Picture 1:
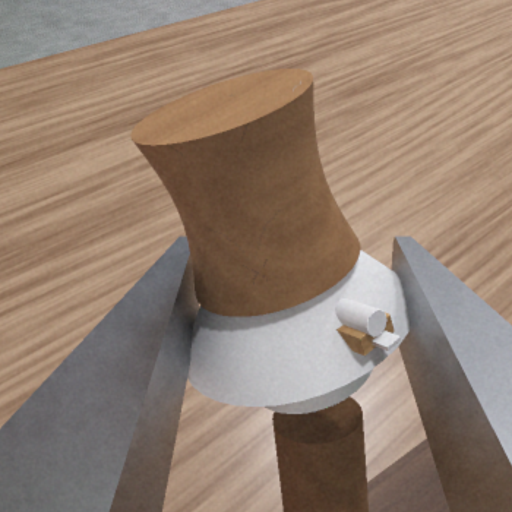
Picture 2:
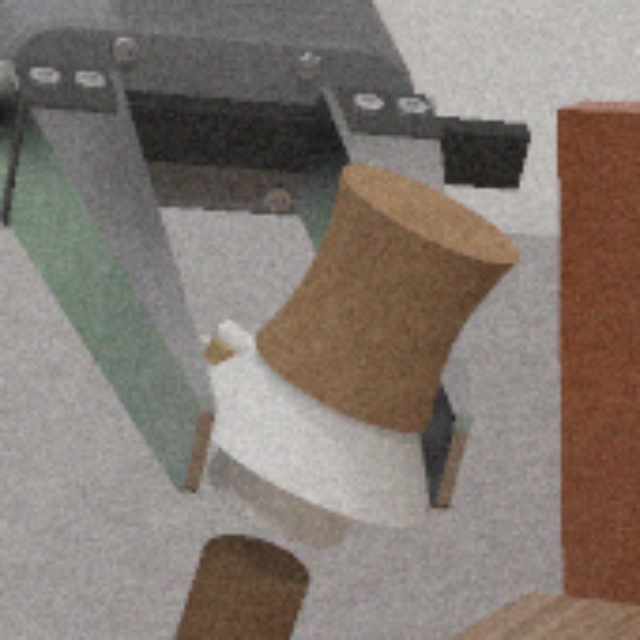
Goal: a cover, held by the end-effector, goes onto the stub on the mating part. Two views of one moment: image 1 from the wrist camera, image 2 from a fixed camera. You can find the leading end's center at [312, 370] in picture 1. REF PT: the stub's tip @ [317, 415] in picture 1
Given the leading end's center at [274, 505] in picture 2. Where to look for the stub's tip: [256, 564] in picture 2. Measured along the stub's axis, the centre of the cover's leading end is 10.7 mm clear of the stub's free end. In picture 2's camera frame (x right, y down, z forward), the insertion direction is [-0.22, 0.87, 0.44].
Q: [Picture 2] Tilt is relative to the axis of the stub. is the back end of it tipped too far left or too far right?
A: right
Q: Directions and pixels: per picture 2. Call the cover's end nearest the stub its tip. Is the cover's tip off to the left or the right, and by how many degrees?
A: The left, 9°
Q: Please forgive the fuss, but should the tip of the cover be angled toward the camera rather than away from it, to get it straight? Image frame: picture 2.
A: No
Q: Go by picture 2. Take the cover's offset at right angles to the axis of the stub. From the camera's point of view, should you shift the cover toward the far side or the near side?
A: The near side
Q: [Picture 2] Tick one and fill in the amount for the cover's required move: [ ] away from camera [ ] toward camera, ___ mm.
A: Toward camera, 0.9 mm
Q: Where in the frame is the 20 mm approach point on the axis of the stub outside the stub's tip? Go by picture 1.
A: [309, 325]
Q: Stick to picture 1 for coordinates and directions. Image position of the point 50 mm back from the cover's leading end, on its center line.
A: [228, 125]
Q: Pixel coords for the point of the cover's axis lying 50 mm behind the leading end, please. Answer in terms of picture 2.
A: [420, 233]
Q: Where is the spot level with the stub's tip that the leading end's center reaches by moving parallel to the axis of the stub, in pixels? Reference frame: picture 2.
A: [256, 561]
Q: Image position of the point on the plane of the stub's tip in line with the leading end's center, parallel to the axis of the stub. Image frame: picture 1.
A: [316, 418]
